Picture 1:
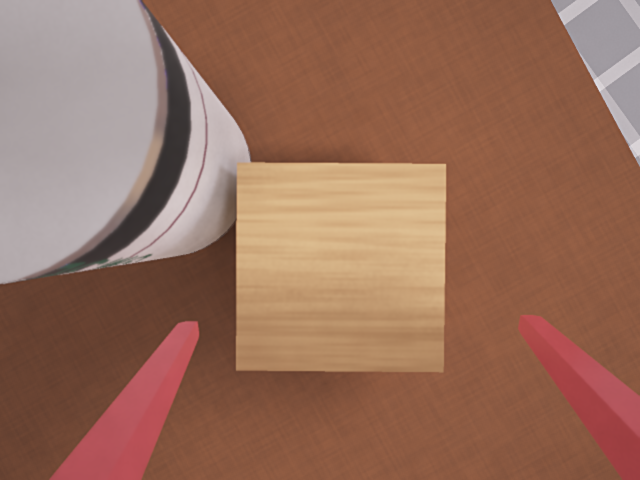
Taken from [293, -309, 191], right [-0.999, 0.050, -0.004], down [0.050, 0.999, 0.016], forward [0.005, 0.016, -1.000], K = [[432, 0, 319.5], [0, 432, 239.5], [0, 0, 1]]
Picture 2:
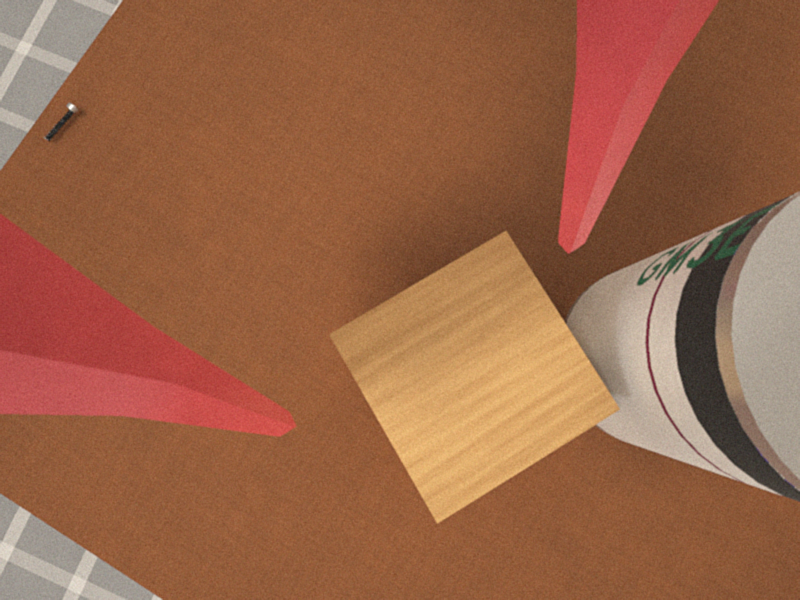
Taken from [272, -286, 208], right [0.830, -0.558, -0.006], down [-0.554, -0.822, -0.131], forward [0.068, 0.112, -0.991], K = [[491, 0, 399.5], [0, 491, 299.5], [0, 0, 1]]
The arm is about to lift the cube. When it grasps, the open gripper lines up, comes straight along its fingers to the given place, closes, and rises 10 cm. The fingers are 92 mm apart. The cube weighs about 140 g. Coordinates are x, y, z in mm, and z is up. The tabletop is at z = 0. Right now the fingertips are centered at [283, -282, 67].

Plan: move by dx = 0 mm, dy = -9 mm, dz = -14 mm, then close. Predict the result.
It's held firmly, and lifts cleanly.
